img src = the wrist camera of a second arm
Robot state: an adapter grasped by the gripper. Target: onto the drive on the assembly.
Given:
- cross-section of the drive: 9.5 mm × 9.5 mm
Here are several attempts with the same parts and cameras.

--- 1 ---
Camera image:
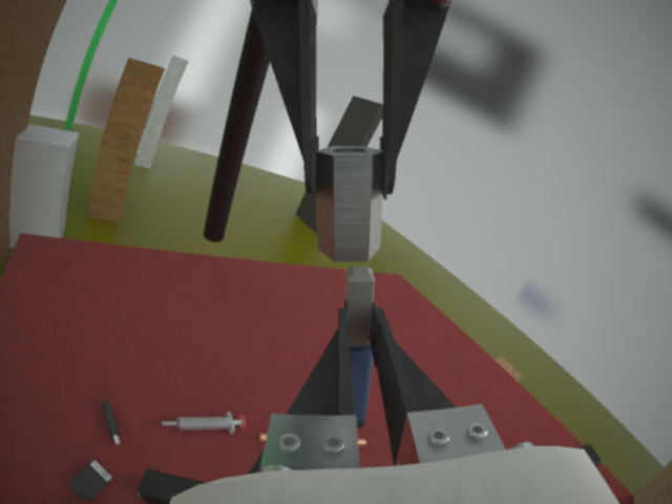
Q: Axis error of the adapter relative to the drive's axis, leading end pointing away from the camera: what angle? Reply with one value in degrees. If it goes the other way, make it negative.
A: 2.0
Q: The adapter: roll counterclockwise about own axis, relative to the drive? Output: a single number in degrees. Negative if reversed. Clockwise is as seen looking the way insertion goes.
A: 2.6
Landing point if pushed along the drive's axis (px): (348, 270)

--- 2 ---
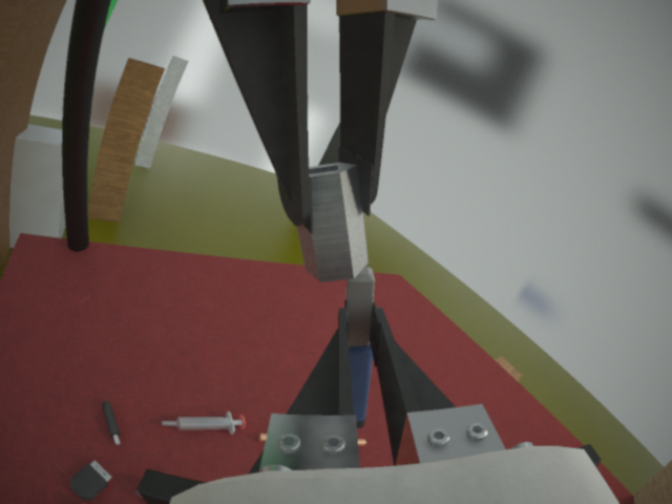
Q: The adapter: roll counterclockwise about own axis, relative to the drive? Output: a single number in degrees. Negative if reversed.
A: -0.1
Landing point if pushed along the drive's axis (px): (336, 274)
